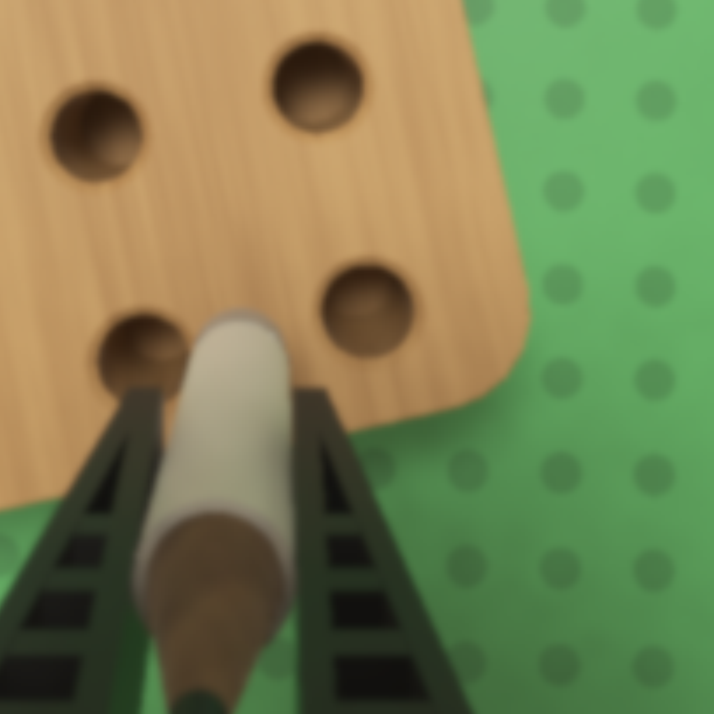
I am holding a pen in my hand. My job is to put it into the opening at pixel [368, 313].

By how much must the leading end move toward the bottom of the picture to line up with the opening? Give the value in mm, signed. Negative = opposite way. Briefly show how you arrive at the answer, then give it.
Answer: Leading end at (240, 353), opening at (368, 313)
Gap along the axis ≈ 8.4 mm
Pushed straight in, it lands at (242, 337)
Its miss has a component of 24.0 px toward the bottom of the picture
Scale that way ≈ 8.25 px/mm
Offset = 24.0 / 8.25 = 2.9 mm
=> -2.9
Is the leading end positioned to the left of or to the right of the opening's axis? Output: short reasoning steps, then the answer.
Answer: Leading end at (240, 353), opening at (368, 313)
Gap along the axis ≈ 8.4 mm
Pushed straight in, it lands at (242, 337)
Its miss has a component of 125.4 px to the left
Scale that way ≈ 8.13 px/mm
Offset = 125.4 / 8.13 = 15.4 mm
=> Left
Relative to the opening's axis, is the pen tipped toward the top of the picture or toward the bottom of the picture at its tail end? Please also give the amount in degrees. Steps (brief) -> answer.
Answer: Leading end at (240, 353)
50 mm back along its center line: (223, 506)
If it were straight, that would be at (223, 506)
The difference has a component of 0.0 px toward the top of the picture
At about 13.13 px/mm, that's 0.0 / 13.13 = 0.0 mm
Its tail end leans asin(0.0 / 50) = 0° that way
=> 0°
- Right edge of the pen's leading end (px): (279, 353)
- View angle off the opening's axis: 12°
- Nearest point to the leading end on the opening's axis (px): (373, 328)
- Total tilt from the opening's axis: 0°
